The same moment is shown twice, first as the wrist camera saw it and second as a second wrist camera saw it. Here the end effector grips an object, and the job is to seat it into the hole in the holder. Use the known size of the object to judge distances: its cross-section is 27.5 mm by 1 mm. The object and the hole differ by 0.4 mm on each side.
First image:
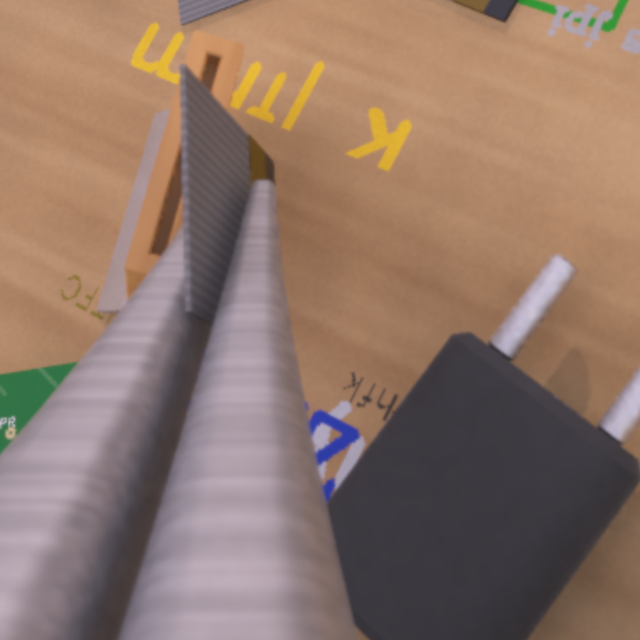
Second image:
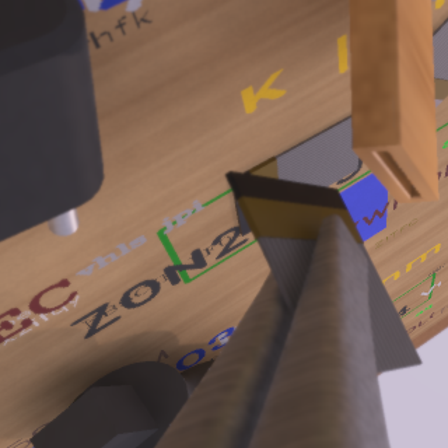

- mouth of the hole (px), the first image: (186, 152)
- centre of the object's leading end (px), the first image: (275, 260)
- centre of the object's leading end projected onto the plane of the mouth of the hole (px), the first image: (272, 264)

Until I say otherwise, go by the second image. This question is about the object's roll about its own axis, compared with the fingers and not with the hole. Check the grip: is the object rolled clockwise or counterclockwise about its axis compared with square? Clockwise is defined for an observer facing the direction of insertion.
counterclockwise
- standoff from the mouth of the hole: 2.8 mm
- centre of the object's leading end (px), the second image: (286, 182)

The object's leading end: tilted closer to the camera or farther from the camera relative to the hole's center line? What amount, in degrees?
farther, 6 degrees

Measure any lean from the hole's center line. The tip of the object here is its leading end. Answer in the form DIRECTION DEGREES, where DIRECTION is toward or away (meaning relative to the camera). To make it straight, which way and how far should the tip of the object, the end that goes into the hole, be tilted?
toward 6

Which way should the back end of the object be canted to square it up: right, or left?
It should be canted left.

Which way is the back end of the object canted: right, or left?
It's canted right.
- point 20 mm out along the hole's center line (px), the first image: (193, 108)
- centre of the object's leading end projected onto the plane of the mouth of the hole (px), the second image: (286, 164)

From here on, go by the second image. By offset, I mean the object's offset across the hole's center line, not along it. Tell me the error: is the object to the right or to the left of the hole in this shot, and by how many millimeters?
To the left, 16.9 millimeters

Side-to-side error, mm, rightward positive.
-16.9 mm
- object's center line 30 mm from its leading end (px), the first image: (188, 186)
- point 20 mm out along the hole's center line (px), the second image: (403, 303)
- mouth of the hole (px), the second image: (400, 177)

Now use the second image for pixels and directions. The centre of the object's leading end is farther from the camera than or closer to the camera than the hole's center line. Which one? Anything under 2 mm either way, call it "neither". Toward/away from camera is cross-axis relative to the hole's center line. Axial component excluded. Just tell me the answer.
closer

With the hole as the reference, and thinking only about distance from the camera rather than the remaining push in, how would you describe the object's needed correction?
Further from the camera
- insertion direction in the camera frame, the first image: [-0.28, 0.23, 0.93]
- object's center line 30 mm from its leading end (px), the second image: (375, 366)

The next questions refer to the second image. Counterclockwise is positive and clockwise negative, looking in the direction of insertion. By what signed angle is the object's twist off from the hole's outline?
+17°

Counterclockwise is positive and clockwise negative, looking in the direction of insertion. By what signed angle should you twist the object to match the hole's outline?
-17°
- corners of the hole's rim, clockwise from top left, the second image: (374, 152), (386, 151), (421, 198), (411, 198)

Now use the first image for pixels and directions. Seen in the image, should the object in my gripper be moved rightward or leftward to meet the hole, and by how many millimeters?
Leftward, 11.8 mm

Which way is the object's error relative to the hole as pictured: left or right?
Right
